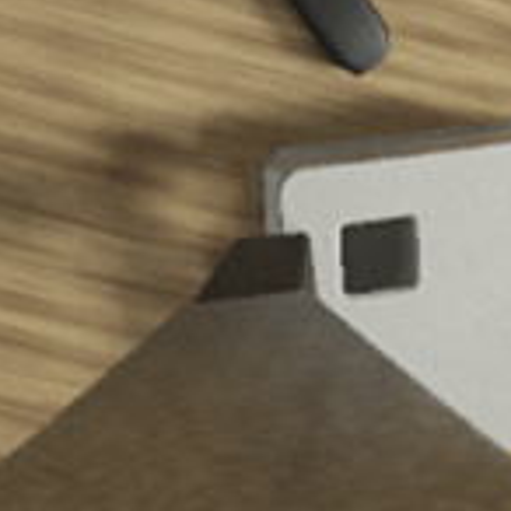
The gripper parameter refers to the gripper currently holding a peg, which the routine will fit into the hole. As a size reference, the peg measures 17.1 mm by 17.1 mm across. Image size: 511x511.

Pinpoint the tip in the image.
(274, 273)
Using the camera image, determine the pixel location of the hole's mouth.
(378, 257)
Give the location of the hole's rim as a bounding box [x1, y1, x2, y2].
[339, 215, 416, 298]
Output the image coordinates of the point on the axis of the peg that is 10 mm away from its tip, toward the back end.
(271, 283)
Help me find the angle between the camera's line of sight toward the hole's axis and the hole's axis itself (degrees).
24°
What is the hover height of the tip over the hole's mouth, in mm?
2.9 mm
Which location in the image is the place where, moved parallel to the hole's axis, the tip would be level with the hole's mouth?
(272, 269)
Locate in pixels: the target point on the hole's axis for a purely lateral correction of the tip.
(382, 261)
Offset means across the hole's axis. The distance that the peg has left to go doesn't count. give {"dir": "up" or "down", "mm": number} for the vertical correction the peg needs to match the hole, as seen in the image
{"dir": "up", "mm": 1.3}
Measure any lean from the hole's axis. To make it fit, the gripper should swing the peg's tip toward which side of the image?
Left
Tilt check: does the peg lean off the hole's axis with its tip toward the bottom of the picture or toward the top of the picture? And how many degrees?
Down, 7°
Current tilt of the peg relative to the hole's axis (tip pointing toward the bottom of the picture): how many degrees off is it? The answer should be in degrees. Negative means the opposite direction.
+7
